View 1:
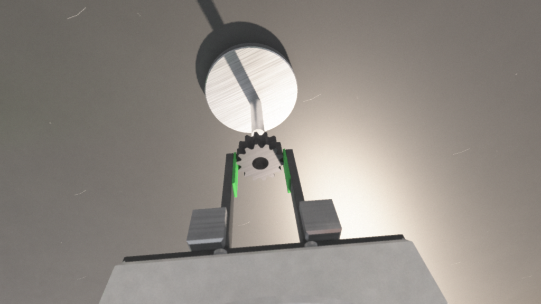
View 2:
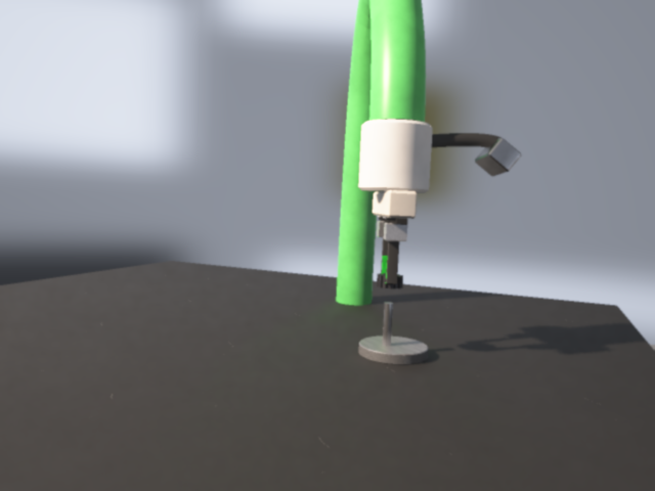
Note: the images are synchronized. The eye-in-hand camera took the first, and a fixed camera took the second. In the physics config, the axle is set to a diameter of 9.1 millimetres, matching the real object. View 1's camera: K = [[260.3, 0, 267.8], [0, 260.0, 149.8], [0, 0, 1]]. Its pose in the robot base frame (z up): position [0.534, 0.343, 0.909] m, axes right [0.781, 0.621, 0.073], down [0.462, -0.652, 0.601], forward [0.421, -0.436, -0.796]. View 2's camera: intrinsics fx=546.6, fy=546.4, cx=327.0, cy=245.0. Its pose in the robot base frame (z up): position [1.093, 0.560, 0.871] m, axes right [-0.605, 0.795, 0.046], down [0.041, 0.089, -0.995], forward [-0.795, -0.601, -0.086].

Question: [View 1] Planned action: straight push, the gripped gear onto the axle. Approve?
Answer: Yes. It's lined up and straight, so push it straight on.
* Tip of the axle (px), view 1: [258, 134]
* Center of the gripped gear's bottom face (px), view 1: [259, 150]
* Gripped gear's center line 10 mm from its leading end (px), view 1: [260, 160]
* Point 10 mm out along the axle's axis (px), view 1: [259, 143]
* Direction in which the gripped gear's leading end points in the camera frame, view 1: [-0.07, -0.60, 0.80]
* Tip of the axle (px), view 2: [388, 302]
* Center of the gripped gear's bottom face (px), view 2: [389, 286]
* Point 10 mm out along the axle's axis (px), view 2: [389, 293]
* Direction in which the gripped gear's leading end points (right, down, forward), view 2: [-0.04, 1.00, 0.08]
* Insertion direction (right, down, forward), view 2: [-0.05, 1.00, 0.09]
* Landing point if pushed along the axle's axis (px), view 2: [388, 302]
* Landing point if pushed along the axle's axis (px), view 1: [258, 135]
